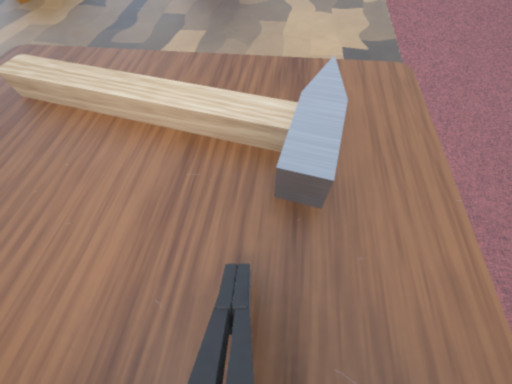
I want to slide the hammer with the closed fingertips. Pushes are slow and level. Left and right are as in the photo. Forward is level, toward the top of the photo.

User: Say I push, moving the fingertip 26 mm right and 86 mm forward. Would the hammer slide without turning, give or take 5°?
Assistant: Yes.

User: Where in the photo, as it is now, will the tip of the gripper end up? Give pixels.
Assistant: (285, 131)

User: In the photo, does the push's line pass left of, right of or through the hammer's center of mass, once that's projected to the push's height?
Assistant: Through it

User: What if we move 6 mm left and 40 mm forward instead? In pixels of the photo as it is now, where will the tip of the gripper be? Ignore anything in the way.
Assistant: (229, 196)

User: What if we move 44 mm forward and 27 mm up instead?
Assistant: (236, 154)

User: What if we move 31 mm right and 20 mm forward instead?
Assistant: (306, 230)
